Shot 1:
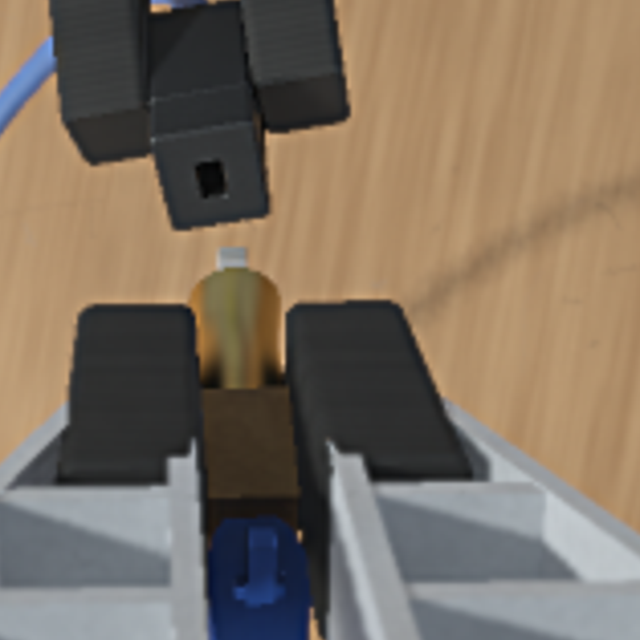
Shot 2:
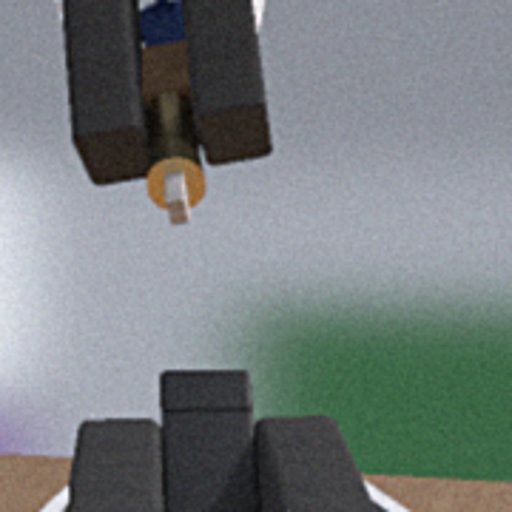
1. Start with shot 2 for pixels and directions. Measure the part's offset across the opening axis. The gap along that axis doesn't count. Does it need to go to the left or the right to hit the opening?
right
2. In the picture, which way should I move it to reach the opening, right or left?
right
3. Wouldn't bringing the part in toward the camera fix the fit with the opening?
No
